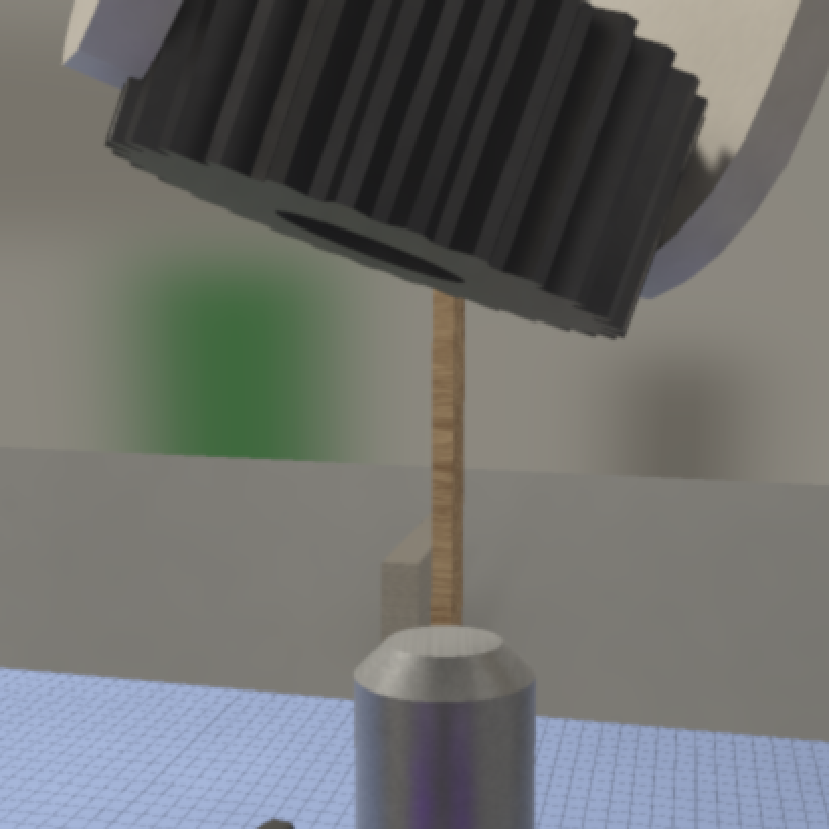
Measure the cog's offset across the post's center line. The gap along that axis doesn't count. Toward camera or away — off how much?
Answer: 1.0 mm toward the camera.

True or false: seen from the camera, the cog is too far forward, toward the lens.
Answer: True

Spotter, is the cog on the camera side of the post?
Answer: Yes

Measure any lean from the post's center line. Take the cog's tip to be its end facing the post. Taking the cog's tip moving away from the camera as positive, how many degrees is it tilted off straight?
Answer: -2°

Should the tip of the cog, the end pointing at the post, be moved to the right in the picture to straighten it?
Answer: Yes

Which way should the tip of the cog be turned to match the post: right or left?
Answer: Right

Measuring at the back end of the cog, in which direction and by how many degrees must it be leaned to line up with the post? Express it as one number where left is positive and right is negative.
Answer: +20°

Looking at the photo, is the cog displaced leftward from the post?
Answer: Yes

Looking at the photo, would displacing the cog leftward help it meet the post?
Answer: No

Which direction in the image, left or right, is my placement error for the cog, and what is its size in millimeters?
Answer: Left, 4.1 mm
